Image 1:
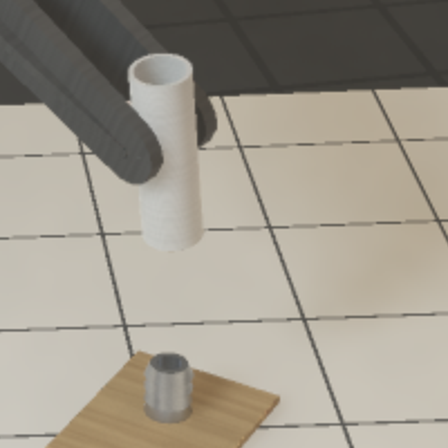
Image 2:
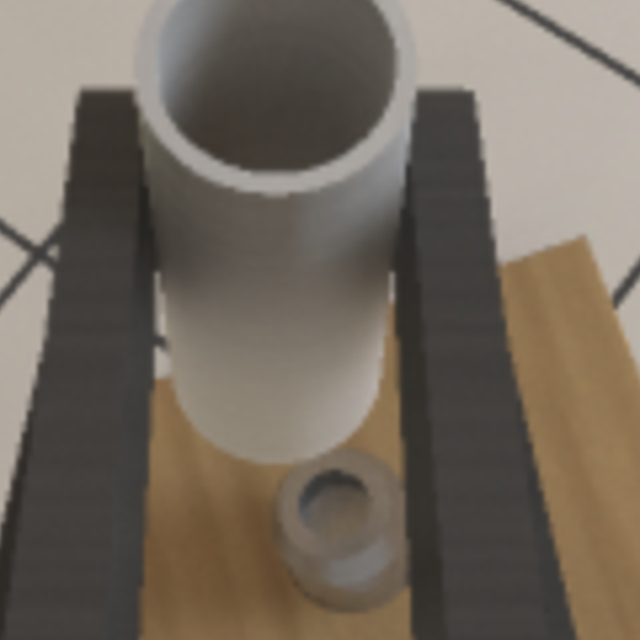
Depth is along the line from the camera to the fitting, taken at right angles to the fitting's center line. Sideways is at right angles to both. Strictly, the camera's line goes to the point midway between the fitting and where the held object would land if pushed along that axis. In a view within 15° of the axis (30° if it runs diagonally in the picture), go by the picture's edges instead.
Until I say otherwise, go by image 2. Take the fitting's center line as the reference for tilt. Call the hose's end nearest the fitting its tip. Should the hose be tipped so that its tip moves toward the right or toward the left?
Its tip should move toward the right.

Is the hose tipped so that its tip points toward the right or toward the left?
Its tip points toward the left.
